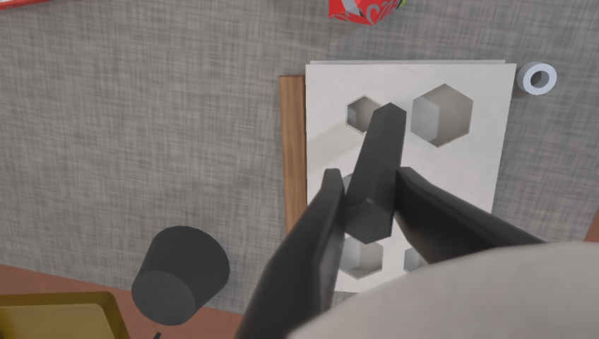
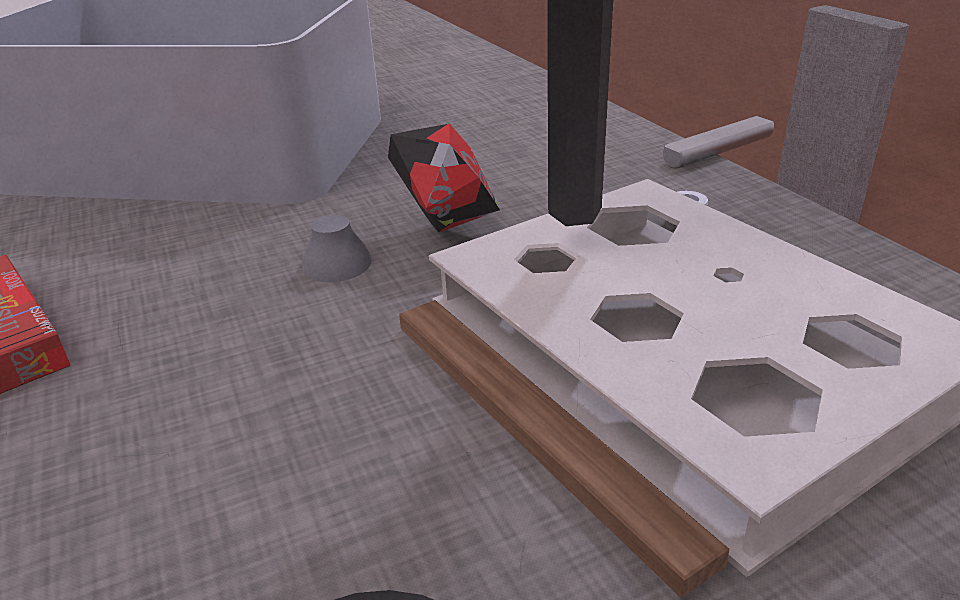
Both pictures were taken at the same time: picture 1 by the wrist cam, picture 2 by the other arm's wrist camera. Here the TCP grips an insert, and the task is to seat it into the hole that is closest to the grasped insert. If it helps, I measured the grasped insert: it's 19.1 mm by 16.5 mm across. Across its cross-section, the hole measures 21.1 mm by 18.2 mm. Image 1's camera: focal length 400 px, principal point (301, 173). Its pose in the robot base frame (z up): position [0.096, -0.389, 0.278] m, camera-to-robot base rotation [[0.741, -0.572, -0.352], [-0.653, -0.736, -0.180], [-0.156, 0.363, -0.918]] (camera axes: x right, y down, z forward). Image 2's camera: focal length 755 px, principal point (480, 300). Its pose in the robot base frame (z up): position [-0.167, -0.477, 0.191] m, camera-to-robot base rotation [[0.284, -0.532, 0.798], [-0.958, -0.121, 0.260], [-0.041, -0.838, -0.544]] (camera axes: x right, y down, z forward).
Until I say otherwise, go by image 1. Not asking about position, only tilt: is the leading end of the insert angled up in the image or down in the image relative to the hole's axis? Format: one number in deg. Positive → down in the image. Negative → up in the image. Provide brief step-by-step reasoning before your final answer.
Leading end at (389, 119)
50 mm back along its center line: (379, 163)
If it were straight, that would be at (395, 148)
The difference has a component of 16.3 px down in the image
At about 2.31 px/mm, that's 16.3 / 2.31 = 7.1 mm
Its back end leans asin(7.1 / 50) = 8° that way, so its leading end points up in the image
=> -8

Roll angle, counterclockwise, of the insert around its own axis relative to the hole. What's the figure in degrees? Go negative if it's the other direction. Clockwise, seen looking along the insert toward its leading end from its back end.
+1

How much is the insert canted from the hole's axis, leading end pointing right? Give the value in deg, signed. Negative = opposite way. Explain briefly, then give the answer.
Leading end at (389, 119)
50 mm back along its center line: (379, 163)
If it were straight, that would be at (395, 148)
The difference has a component of 14.8 px left
At about 2.49 px/mm, that's 14.8 / 2.49 = 5.9 mm
Its back end leans asin(5.9 / 50) = 7° that way, so its leading end points right
=> +7

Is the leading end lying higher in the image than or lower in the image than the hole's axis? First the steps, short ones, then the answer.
Leading end at (389, 119), hole at (363, 115)
Gap along the axis ≈ 13.3 mm
Pushed straight in, it lands at (388, 113)
Its miss has a component of 2.8 px up in the image
Scale that way ≈ 1.78 px/mm
Offset = 2.8 / 1.78 = 1.6 mm
=> higher

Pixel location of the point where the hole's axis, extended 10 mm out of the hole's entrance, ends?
(363, 119)

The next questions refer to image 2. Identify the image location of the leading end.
(574, 212)

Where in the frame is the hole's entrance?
(546, 257)

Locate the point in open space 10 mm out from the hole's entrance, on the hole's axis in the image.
(546, 232)

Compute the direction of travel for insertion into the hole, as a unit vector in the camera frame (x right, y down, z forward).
[0.04, 0.84, 0.54]

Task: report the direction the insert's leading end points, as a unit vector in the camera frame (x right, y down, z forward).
[0.07, 0.72, 0.69]

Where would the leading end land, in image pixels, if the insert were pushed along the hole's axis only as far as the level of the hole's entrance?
(574, 245)

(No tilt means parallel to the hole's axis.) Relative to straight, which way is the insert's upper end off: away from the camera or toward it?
Its upper end is off toward the camera.

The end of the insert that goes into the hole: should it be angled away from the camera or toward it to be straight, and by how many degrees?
Toward the camera, 11°
